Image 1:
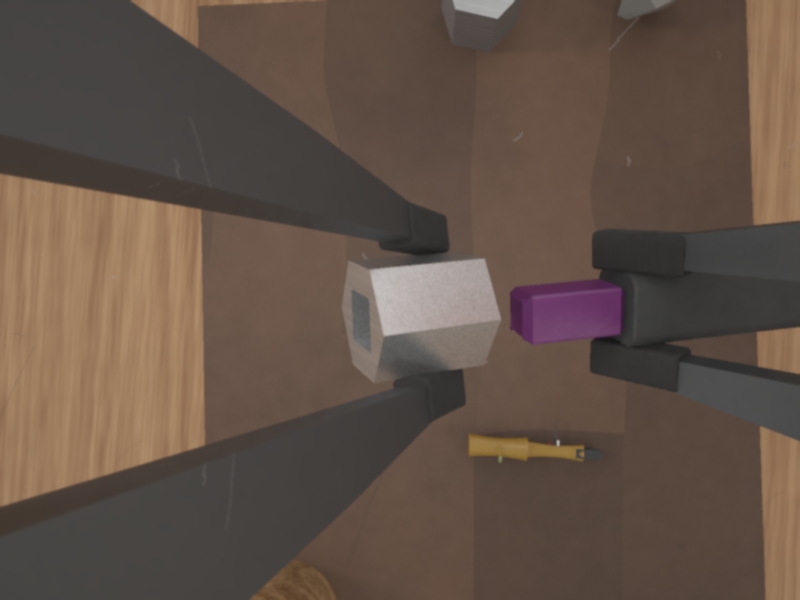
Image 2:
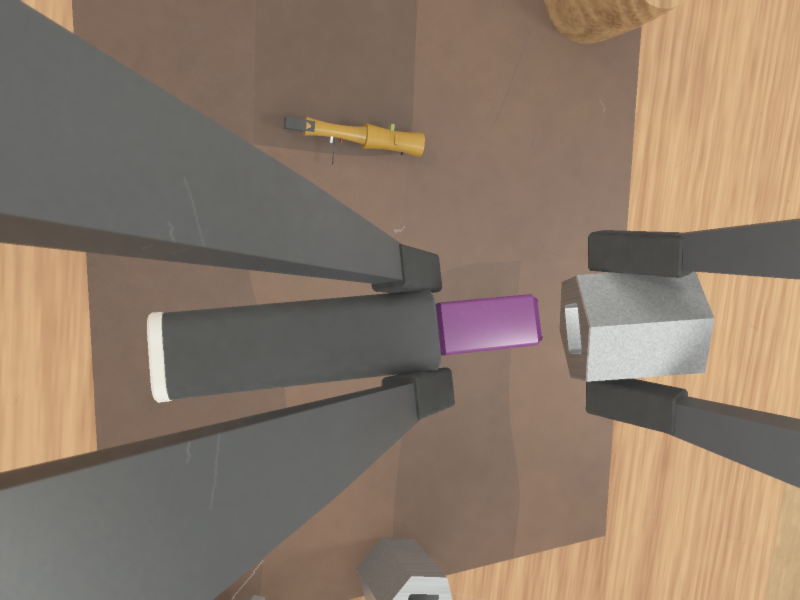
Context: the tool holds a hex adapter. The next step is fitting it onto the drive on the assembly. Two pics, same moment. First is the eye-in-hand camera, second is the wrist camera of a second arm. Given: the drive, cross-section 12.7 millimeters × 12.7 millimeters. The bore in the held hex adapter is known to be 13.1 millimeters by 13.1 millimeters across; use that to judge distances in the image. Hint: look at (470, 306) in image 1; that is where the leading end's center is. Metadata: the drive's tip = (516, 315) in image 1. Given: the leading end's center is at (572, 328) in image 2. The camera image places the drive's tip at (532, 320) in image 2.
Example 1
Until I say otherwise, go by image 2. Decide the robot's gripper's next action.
Swing the hex adapter's tail end 12 deg further from the camera, pivoting on its leading end. Shift the hex adapter 3.3 mm toward the top of the picture and 1.7 mm nearer to the camera. Then push it straight on.
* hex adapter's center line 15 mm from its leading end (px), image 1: (416, 313)
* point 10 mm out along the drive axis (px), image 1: (478, 319)
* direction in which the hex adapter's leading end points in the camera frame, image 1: [0.92, -0.11, 0.37]
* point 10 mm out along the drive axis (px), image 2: (568, 316)
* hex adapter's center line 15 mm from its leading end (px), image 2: (630, 324)
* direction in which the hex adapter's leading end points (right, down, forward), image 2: [-1.00, 0.08, 0.02]
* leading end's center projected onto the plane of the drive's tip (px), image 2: (531, 333)
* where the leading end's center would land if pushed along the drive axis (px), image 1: (513, 301)

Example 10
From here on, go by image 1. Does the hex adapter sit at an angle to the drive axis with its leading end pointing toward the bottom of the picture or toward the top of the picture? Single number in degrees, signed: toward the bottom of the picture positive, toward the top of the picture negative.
-2

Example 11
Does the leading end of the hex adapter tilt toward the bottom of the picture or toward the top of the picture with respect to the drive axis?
up

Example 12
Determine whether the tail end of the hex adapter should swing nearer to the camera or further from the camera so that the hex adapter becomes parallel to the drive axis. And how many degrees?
further, 12 deg

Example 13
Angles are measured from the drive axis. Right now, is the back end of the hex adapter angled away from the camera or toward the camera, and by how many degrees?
Toward the camera, 12 degrees
